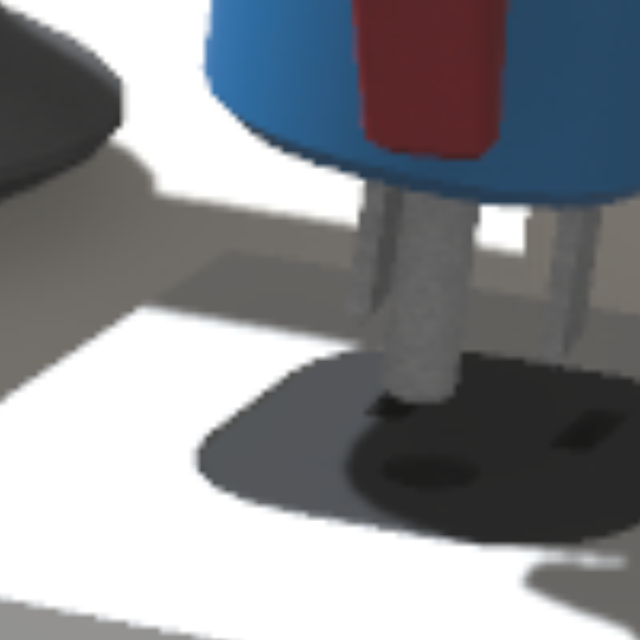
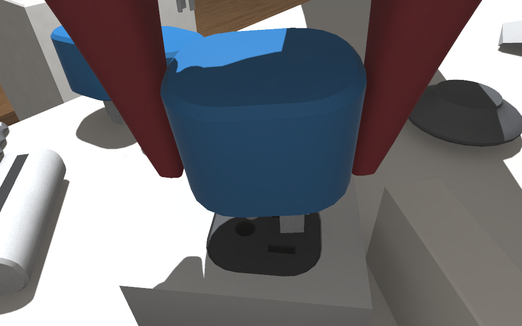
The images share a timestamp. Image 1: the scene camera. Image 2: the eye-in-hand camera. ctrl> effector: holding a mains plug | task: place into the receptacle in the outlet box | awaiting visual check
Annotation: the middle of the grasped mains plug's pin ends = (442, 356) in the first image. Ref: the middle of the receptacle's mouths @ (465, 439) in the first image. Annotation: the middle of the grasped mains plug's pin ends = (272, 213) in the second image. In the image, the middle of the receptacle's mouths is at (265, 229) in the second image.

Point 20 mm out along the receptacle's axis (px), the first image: (476, 134)
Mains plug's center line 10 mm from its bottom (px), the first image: (463, 210)
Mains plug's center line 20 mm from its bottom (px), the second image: (269, 164)
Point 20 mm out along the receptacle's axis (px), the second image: (264, 177)
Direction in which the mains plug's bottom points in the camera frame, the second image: [0.07, 0.70, 0.71]
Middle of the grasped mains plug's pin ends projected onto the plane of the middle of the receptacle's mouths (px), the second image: (272, 223)
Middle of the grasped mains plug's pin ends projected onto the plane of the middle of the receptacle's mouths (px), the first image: (440, 424)
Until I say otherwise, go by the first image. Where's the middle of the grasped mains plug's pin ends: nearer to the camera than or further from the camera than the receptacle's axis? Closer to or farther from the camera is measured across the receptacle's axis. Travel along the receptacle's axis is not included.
Further
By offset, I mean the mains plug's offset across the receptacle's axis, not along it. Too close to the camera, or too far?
Too far.
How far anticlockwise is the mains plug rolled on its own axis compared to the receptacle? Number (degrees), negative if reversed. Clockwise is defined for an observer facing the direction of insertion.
6
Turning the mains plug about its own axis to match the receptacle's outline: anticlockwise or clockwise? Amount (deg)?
Clockwise, 6°
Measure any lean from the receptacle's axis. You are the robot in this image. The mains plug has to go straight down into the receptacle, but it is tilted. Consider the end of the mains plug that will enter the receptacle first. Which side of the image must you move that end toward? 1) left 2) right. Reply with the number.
2
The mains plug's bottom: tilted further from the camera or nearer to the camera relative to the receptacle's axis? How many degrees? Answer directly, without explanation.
Further, 4°
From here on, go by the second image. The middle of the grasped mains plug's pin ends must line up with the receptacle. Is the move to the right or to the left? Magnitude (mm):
Left, 2 mm
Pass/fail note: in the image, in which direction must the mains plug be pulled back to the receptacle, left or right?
Left
